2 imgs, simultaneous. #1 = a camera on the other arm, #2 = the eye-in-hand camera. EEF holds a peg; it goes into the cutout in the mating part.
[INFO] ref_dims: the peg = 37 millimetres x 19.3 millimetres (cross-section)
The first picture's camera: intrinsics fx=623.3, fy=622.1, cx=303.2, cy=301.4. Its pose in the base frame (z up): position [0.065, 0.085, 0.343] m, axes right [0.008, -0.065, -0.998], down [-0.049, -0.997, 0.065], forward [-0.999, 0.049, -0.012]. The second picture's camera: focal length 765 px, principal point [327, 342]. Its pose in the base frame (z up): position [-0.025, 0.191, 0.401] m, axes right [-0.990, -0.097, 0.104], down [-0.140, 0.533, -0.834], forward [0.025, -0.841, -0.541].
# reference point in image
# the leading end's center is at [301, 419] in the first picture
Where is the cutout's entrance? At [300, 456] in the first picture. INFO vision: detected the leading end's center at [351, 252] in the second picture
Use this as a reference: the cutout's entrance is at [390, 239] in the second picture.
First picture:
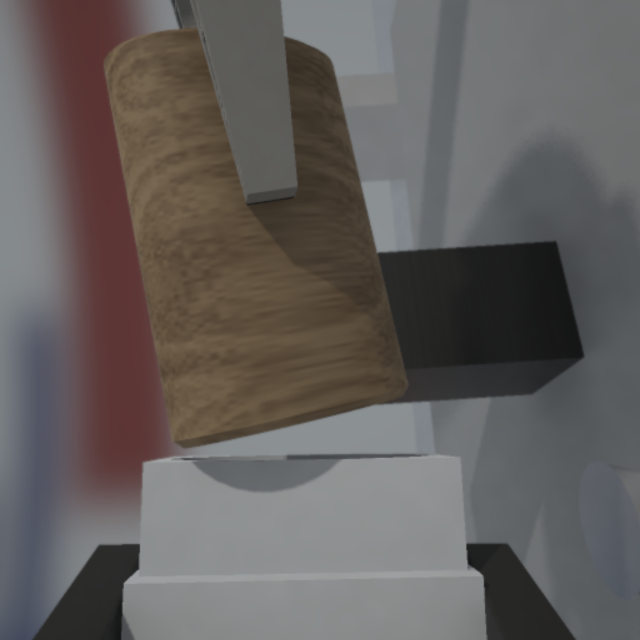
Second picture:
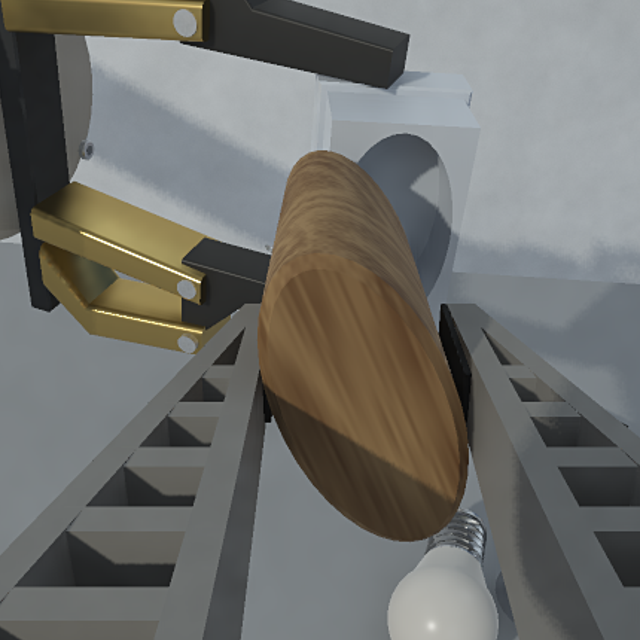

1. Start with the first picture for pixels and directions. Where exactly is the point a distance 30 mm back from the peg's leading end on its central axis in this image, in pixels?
[258, 218]
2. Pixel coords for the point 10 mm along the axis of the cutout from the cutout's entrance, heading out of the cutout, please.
[300, 390]
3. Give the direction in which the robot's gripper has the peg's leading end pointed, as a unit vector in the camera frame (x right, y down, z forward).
[0.21, 0.97, -0.13]
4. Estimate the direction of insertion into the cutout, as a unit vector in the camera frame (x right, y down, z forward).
[0.01, 0.98, -0.21]
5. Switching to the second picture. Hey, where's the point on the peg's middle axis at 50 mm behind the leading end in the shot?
[365, 392]
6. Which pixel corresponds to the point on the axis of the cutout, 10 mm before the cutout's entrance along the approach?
[398, 268]
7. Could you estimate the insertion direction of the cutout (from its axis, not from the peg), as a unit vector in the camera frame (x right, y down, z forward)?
[-0.06, -0.59, 0.80]
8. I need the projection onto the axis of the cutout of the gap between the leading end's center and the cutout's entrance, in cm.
0.54 cm
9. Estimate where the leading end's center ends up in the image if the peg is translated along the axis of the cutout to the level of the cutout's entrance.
[349, 237]
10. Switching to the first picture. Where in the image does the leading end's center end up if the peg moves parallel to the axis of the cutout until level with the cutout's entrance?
[301, 458]
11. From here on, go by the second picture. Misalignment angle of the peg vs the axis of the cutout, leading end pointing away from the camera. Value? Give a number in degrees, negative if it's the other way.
12
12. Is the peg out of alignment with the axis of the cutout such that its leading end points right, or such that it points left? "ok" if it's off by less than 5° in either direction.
ok
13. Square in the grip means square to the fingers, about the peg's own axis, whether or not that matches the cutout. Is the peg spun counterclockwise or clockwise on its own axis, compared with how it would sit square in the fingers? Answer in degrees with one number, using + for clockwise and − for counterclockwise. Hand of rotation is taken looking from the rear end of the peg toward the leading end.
-22
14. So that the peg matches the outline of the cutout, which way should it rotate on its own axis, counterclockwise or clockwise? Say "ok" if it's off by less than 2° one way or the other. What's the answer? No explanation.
Clockwise
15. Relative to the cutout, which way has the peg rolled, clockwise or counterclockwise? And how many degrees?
Counterclockwise, 27°
